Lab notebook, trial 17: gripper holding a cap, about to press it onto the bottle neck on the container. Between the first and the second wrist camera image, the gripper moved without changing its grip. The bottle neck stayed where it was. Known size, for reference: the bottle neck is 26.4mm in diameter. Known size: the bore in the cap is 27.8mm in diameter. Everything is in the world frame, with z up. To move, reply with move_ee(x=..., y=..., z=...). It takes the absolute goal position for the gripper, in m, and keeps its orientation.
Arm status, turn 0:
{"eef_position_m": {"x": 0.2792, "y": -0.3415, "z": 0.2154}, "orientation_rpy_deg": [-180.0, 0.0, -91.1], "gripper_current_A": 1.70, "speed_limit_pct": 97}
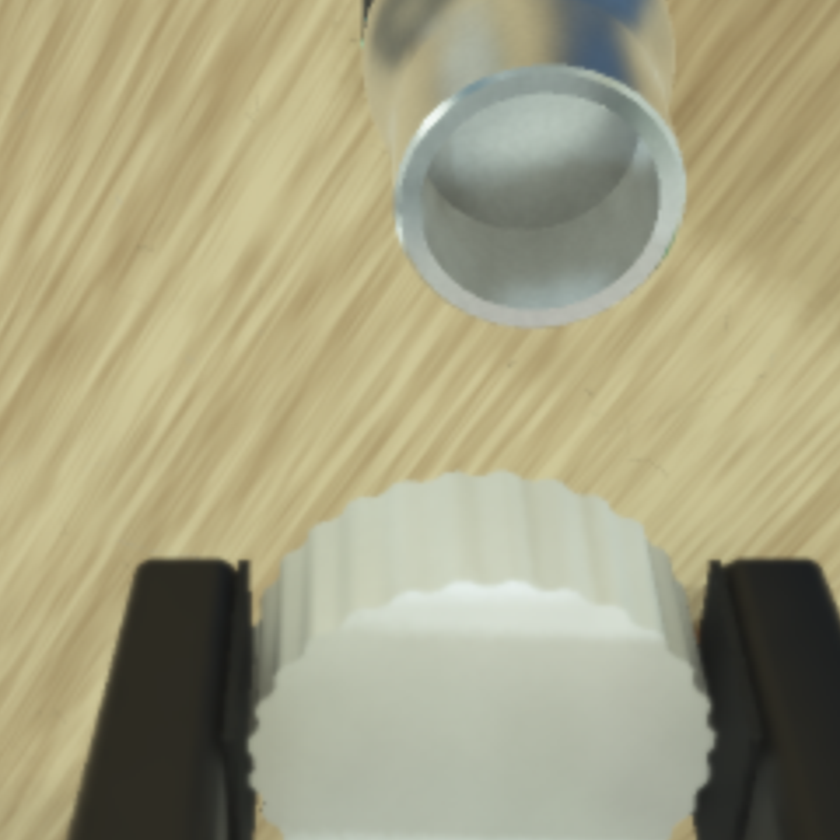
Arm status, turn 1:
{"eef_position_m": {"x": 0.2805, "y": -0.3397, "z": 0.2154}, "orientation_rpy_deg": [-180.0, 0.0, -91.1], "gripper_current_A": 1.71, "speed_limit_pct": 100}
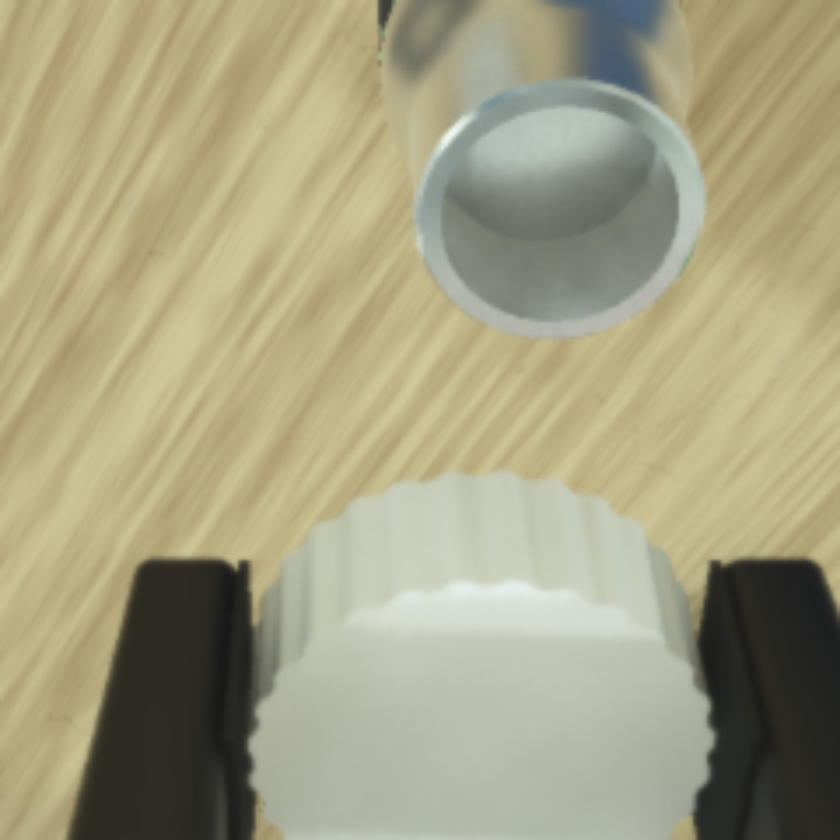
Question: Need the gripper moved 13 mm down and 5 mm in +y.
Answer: move_ee(x=0.2805, y=-0.3347, z=0.2024)

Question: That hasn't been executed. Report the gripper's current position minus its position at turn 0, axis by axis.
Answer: {"x": 0.0013, "y": 0.0018, "z": 0.0000}
